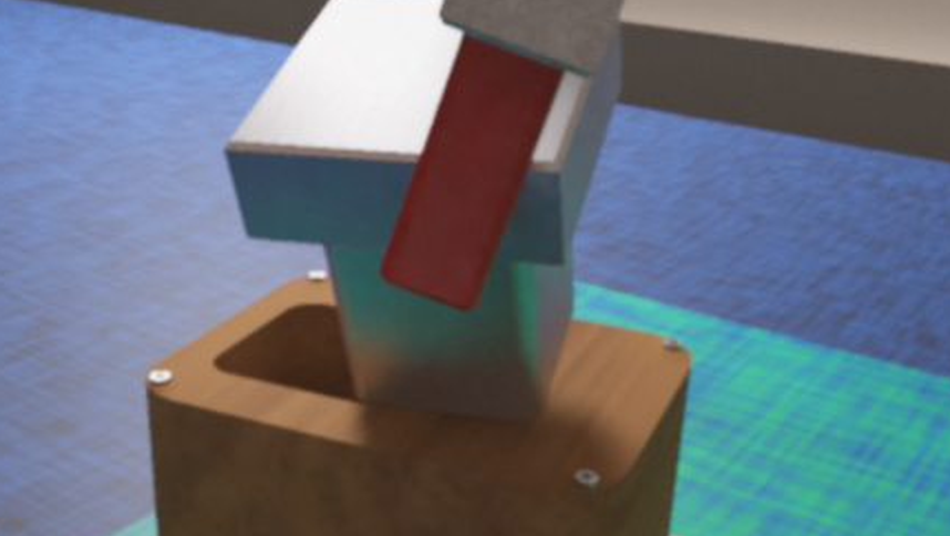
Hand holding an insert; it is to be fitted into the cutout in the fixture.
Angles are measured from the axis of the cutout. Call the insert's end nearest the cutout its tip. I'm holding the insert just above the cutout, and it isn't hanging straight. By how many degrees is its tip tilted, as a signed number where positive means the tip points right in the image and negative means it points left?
8°

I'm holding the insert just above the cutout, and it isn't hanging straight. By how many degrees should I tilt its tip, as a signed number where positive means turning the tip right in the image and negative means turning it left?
-8°

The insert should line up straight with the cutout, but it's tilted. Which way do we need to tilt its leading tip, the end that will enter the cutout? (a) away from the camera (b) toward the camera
b

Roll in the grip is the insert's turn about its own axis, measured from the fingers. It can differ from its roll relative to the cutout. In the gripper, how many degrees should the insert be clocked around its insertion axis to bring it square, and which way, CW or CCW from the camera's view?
13° CCW

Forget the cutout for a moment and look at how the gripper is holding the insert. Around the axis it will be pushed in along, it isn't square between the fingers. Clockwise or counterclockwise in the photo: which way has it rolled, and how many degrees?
clockwise, 13 degrees

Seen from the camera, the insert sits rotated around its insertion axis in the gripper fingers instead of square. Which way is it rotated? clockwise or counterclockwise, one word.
clockwise

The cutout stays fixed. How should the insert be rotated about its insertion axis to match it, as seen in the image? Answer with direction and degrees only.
clockwise 7 degrees

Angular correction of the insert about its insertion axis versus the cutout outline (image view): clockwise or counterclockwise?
clockwise

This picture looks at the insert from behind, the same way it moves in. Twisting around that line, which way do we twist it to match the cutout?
Clockwise.

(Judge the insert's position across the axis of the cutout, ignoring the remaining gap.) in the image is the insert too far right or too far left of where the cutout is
too far right

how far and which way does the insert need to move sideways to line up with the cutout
25.0 mm left

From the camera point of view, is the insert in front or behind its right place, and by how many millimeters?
In front, 14.0 mm

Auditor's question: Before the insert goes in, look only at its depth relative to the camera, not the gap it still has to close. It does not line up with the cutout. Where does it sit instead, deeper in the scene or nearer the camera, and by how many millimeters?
Nearer the camera, 14.0 mm
